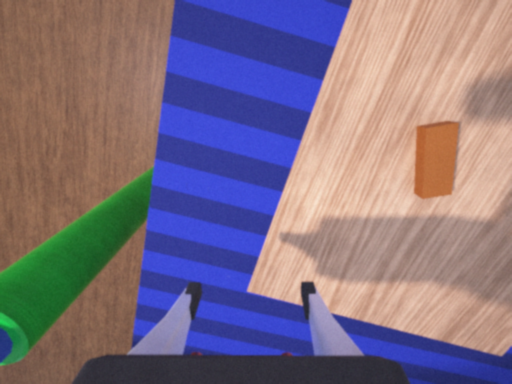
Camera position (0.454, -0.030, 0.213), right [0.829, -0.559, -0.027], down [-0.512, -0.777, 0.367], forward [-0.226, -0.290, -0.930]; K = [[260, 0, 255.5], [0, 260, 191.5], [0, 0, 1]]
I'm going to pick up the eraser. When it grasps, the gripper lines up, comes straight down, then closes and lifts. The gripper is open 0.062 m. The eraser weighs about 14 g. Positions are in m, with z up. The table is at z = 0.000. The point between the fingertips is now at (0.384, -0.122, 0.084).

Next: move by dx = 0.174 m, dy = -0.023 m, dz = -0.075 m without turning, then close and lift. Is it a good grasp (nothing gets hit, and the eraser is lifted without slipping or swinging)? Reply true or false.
true
